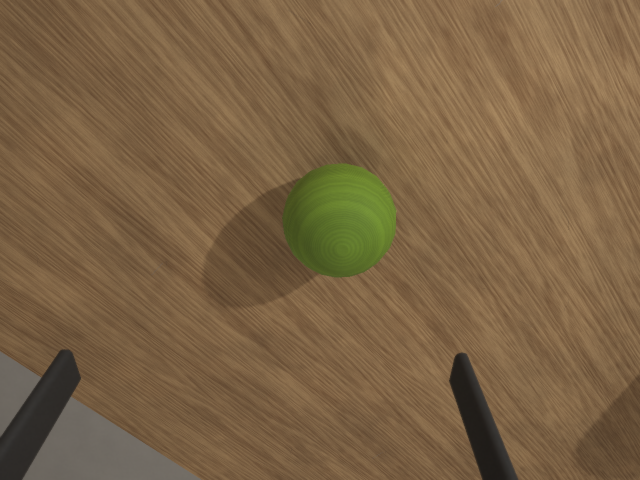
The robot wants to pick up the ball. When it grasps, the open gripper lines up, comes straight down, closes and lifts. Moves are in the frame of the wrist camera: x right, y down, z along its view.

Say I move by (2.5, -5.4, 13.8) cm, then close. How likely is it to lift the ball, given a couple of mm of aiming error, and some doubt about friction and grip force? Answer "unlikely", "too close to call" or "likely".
too close to call

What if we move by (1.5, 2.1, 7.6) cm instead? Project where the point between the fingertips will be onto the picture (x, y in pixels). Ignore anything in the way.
(325, 365)
